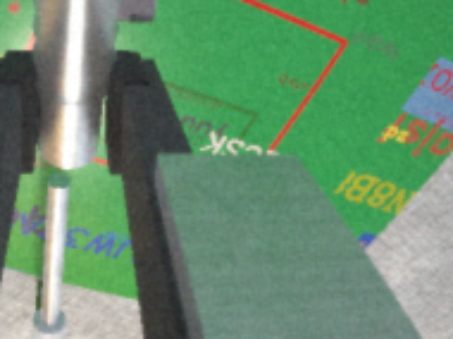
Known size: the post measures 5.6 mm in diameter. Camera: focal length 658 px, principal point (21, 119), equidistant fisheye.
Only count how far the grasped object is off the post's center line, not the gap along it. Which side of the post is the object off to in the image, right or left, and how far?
Right, 1 mm
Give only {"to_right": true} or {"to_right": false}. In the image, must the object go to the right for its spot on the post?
{"to_right": false}
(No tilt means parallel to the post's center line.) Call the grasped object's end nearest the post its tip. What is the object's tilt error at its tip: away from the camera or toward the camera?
The tip is off by 6° away from the camera.
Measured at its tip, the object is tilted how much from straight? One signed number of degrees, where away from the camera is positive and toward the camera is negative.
+6°
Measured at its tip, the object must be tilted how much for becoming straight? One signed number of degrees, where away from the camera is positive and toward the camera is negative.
-6°
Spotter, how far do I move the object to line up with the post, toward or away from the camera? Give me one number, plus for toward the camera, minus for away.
-11 mm
